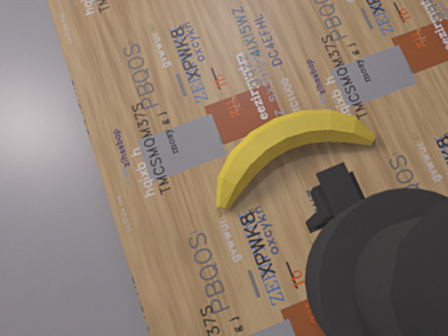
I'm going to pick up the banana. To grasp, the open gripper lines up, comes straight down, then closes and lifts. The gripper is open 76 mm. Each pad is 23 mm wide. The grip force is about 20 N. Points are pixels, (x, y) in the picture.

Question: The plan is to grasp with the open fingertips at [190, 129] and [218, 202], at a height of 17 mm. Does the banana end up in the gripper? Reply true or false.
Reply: false
